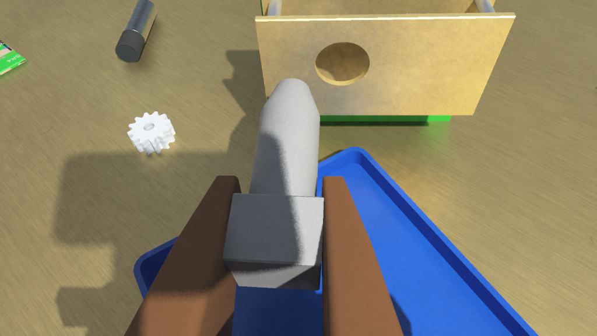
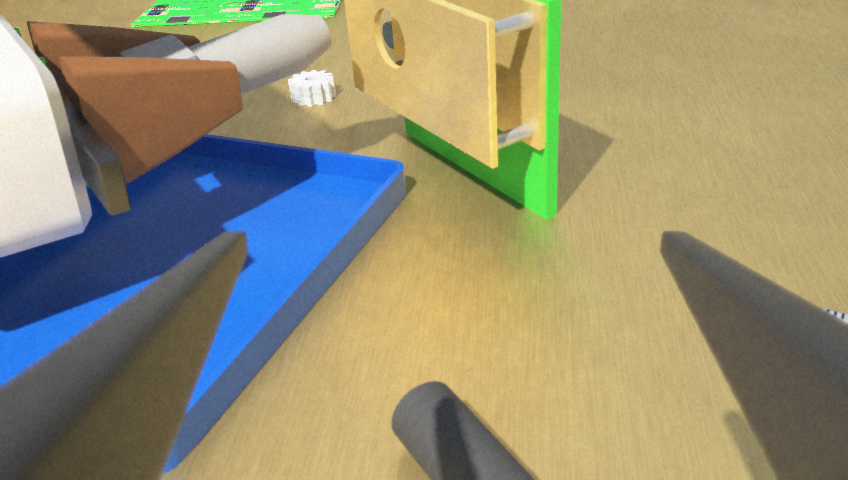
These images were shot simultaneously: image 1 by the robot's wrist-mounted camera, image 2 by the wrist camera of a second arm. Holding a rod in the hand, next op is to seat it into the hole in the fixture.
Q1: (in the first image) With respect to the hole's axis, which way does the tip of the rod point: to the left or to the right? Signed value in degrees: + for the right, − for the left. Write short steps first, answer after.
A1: Tip at (292, 90)
50 mm back along its center line: (281, 214)
If it were straight, that would be at (284, 207)
The difference has a component of 4.7 px to the left
At about 3.35 px/mm, that's 4.7 / 3.35 = 1.4 mm
Its rear end leans asin(1.4 / 50) = 2° that way, so its tip points to the right
So: 2

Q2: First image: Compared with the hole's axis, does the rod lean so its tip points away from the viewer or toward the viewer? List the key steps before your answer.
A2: If it were straight, the rod would be seen about 43° from end-on
It's seen about 48° from end-on
Its rear end leans 48 - 43 = 5° away from the viewer, so its tip points toward the viewer
So: Toward

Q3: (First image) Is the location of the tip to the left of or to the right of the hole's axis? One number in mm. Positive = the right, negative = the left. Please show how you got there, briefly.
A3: Tip at (292, 90), hole at (342, 64)
Gap along the axis ≈ 16.7 mm
Pushed straight in, it lands at (294, 60)
Its miss has a component of 47.5 px to the left
Scale that way ≈ 2.54 px/mm
Offset = 47.5 / 2.54 = 18.7 mm
So: -18.7

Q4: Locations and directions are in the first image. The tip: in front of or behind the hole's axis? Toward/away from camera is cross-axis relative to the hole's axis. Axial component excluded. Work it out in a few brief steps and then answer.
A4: The first image: tip at (292, 90), hole at (342, 64)
The second image: tip at (323, 31), hole at (389, 38)
Let g be the gap along the axis, d the offset away from the first image's camera, and s the offset to the right in the first image
s ≈ -18.7 mm
In the first image it looks 7.8 mm out along the axis: 0.63 g + 0.77 d + 0.07 s = 7.8
In the second image it looks -8.9 mm across the axis (down is positive): 0.92 d + 0.38 s = -8.9
Solving: g = 16.8 mm, d = -2.0 mm
So: In front
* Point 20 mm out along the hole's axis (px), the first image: (343, 100)
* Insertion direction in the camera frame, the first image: [0.04, -0.80, 0.60]
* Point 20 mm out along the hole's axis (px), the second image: (340, 52)
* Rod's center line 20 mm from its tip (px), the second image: (273, 49)
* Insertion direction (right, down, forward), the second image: [0.83, -0.35, 0.43]
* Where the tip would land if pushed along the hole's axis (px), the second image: (362, 20)
